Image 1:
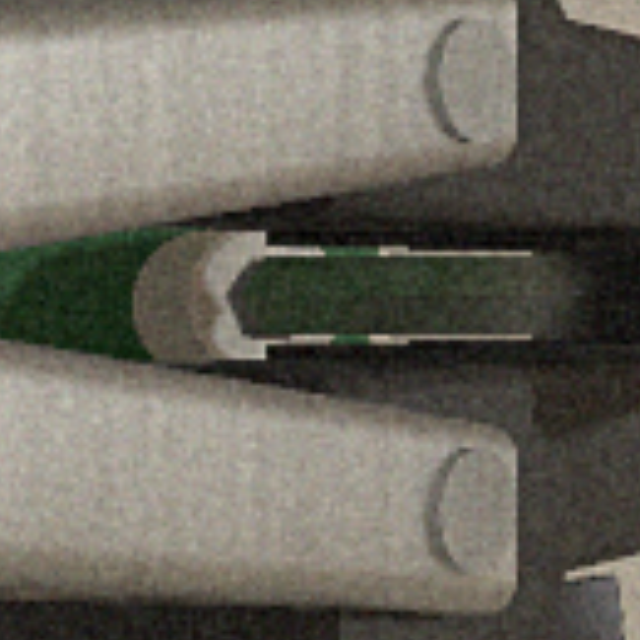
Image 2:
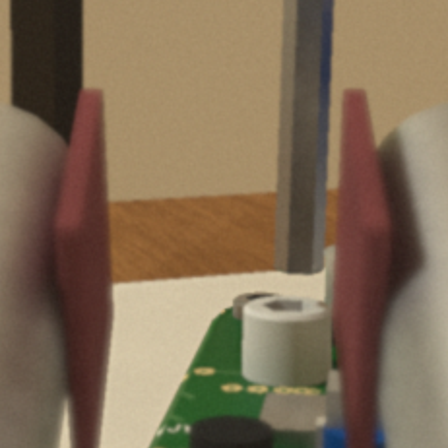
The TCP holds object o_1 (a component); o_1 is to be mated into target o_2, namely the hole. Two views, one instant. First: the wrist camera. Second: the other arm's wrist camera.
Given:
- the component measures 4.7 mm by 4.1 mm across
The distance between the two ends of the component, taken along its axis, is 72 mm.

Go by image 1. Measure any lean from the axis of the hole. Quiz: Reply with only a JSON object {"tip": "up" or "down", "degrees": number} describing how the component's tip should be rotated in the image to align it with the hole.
{"tip": "down", "degrees": 3}
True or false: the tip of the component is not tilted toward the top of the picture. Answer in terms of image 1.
False
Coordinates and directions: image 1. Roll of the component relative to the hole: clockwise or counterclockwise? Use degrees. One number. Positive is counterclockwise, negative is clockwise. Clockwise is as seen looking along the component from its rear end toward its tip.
6
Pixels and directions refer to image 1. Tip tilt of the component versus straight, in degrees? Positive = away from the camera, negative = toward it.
+2°
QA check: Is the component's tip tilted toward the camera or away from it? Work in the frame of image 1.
The tip is tilted 2° away from the camera.
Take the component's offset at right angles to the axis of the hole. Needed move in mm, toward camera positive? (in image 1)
-1.0 mm
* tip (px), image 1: (282, 295)
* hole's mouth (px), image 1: (269, 300)
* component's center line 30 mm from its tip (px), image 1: (585, 295)
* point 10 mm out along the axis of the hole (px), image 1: (365, 290)
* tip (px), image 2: (298, 271)
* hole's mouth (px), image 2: (287, 305)
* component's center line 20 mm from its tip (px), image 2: (306, 58)
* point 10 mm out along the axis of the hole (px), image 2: (289, 201)
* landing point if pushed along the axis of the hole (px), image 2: (298, 305)
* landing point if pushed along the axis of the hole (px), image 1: (251, 298)
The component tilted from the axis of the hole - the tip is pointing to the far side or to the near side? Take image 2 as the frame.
near side
